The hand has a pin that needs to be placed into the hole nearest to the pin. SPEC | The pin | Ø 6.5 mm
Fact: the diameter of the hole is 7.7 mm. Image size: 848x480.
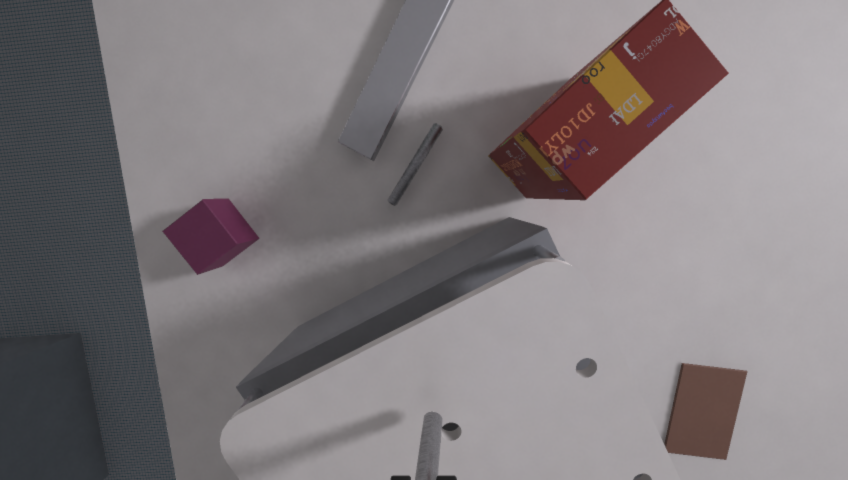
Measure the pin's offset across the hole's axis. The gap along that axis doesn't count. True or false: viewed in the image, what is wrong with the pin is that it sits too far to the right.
False
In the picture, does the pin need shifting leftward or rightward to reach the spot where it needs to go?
It needs shifting rightward.
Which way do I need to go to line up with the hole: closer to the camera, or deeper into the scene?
Deeper into the scene.
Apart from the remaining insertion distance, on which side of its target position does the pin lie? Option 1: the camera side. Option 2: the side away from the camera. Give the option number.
1
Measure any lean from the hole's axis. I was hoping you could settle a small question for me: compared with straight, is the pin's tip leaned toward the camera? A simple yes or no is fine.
Yes
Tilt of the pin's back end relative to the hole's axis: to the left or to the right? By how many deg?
left, 7.7°
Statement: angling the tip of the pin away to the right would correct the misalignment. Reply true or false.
false
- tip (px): [433, 417]
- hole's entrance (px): [451, 431]
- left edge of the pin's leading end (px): [426, 416]
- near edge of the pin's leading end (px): [432, 411]
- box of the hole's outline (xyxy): [440, 422, 461, 440]
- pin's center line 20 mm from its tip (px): [427, 472]
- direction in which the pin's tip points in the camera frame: [0.11, -0.32, 0.94]
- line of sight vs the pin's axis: 46.4°
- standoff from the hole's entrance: 7 mm
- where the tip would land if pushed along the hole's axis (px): [432, 404]
